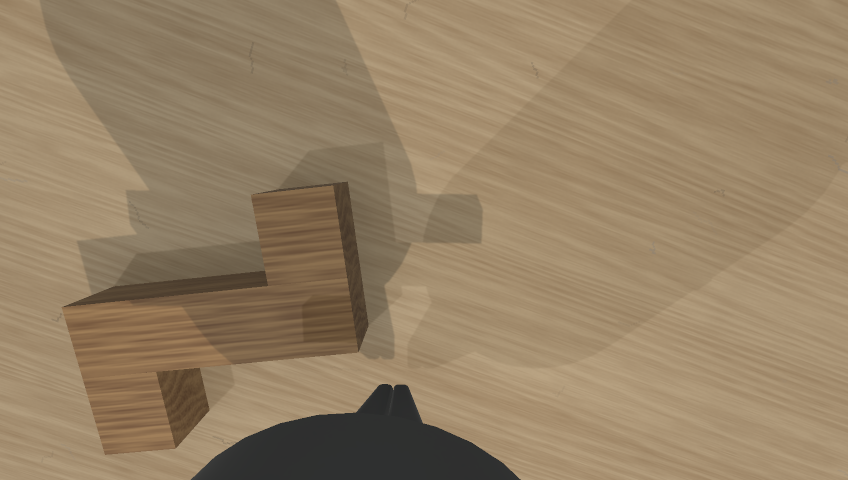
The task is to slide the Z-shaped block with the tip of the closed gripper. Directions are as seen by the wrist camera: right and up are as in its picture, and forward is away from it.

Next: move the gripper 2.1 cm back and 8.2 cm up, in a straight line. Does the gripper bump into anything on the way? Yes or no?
No

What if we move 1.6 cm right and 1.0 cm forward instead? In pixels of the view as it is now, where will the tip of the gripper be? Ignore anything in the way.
(446, 386)

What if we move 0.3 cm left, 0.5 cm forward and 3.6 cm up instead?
(383, 273)
